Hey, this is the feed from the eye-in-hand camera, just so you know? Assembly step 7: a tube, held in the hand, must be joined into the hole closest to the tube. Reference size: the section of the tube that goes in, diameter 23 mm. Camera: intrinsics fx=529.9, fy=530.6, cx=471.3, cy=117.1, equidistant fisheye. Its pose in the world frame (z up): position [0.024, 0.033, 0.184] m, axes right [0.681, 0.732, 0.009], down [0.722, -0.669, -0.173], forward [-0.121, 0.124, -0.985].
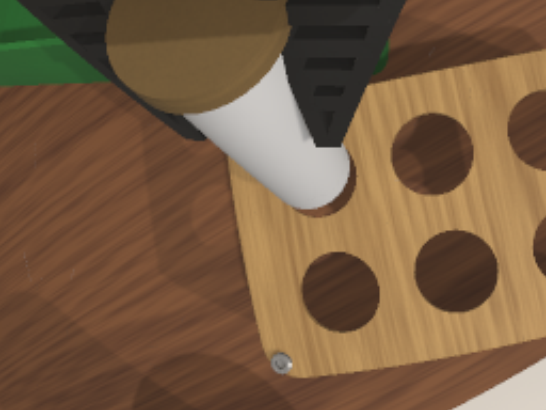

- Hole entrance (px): (316, 176)
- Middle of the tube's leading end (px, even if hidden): (308, 168)
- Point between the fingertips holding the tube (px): (262, 132)
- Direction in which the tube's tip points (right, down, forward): [-0.07, 0.36, 0.93]
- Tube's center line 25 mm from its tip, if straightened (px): (277, 159)

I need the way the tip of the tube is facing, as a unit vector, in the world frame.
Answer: [0.10, -0.18, -0.98]

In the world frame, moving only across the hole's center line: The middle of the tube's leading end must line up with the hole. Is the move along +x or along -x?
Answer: +x

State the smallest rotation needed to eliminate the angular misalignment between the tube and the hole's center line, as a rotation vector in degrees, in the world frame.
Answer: [10, 6, 0]

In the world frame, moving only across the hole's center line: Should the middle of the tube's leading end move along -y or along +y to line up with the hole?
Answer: -y

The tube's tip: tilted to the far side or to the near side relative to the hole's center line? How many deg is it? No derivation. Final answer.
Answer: 1.1° to the far side

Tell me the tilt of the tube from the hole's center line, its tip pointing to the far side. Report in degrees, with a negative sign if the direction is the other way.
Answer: +1.1

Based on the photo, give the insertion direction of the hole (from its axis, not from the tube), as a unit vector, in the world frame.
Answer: [0.00, 0.00, -1.00]
